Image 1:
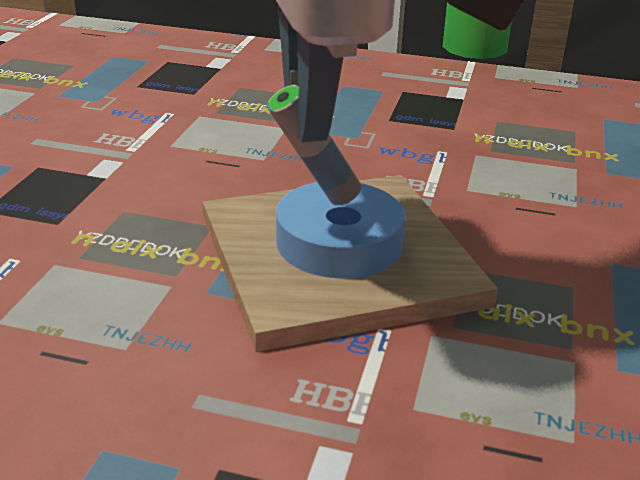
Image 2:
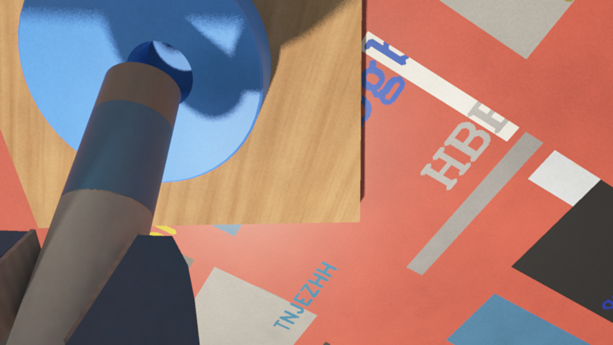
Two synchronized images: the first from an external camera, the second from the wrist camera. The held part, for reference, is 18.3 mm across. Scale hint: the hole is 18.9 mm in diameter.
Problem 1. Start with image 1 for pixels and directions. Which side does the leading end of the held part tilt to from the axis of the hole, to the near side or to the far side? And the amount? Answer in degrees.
12° to the far side
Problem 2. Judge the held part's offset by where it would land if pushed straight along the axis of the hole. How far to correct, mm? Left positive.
1 mm
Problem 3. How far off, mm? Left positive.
-1 mm
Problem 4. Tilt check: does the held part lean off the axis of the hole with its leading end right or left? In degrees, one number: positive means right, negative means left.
29
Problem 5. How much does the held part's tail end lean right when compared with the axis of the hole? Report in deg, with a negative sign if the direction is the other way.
-29
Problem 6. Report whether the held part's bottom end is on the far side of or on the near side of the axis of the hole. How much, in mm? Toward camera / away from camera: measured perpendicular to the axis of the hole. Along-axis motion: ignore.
1 mm to the near side
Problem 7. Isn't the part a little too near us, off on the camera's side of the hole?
Yes
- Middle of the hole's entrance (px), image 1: x=343, y=215
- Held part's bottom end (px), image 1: x=345, y=193
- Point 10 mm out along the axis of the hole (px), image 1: x=344, y=199
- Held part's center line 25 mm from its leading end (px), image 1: x=323, y=158
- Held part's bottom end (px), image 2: x=143, y=88
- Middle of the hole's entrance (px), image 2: x=159, y=75
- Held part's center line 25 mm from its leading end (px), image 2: x=119, y=172
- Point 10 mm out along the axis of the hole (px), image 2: x=146, y=85
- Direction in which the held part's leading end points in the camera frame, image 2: [0.02, -0.84, 0.54]
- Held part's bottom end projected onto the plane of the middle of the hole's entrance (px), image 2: x=162, y=74
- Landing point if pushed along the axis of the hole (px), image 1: x=344, y=216
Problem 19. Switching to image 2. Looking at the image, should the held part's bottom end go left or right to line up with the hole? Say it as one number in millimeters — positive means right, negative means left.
-1
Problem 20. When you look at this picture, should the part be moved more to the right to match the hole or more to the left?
left
